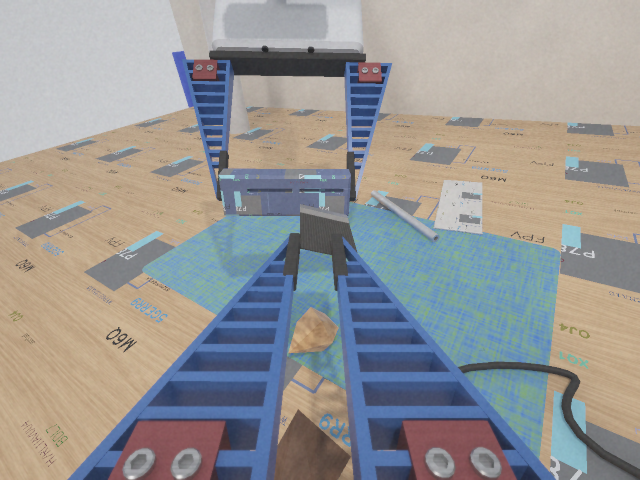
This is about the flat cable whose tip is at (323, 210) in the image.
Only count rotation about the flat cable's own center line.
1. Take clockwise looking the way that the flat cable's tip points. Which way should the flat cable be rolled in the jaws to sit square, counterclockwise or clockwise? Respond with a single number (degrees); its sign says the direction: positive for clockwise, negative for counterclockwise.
-15
